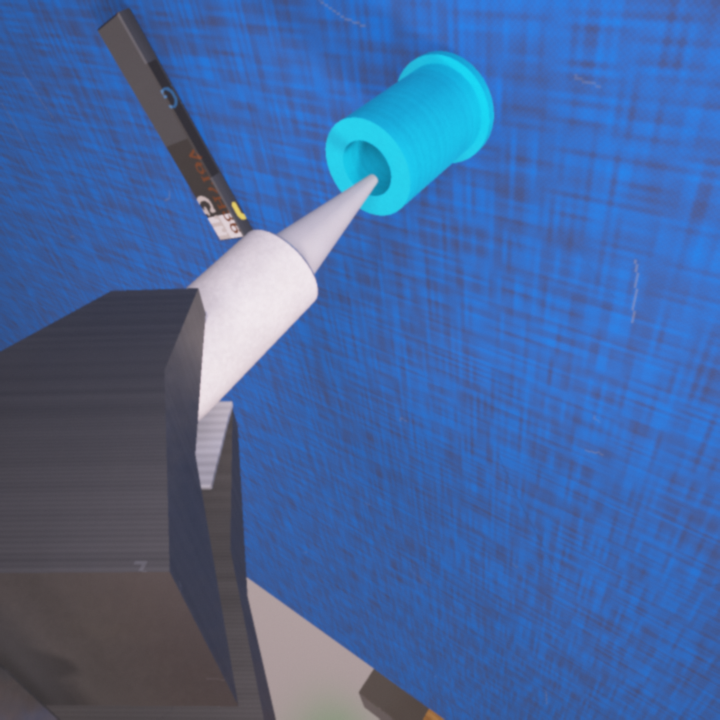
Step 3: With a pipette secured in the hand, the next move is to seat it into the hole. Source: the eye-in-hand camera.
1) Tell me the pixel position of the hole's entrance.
(366, 168)

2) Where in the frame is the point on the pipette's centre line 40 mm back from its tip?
(250, 297)

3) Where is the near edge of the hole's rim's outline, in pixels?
(383, 155)

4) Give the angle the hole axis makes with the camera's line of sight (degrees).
46 deg

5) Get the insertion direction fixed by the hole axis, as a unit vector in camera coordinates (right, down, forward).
[0.58, -0.61, 0.53]

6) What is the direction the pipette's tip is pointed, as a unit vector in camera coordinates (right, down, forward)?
[0.58, -0.68, 0.46]

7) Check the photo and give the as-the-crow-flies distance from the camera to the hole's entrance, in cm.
14.1 cm

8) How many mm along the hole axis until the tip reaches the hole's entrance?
3 mm

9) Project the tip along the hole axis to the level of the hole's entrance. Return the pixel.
(380, 173)

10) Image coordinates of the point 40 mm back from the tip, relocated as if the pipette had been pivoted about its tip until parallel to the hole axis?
(245, 281)

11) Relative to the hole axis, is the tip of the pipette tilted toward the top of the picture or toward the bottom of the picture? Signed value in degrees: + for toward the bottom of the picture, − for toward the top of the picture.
-4

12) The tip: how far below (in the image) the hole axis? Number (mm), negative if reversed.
+3

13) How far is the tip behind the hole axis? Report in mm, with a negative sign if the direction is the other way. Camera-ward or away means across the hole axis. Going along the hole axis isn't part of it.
-3

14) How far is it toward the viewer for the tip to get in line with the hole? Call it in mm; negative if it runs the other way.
-3

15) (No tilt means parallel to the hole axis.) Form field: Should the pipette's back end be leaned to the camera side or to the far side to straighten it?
The back end should be leaned 4° to the camera side.

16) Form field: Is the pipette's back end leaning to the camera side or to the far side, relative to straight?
The back end leans 4° to the far side.
